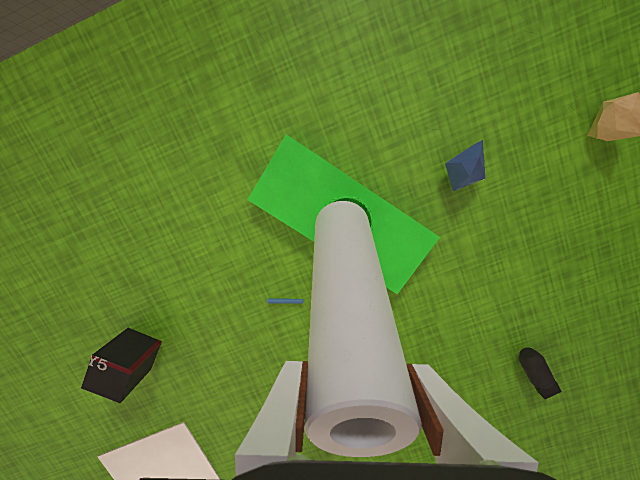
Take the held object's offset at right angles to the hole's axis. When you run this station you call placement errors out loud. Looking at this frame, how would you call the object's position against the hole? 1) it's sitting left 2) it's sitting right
1
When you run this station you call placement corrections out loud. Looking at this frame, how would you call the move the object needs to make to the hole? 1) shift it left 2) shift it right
2
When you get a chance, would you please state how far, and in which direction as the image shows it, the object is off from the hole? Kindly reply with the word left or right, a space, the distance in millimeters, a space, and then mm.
left 4.2 mm
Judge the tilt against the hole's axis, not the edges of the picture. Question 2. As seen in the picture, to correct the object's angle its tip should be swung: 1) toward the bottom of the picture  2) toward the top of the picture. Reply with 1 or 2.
1
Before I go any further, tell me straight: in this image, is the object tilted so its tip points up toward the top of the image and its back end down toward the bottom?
Yes
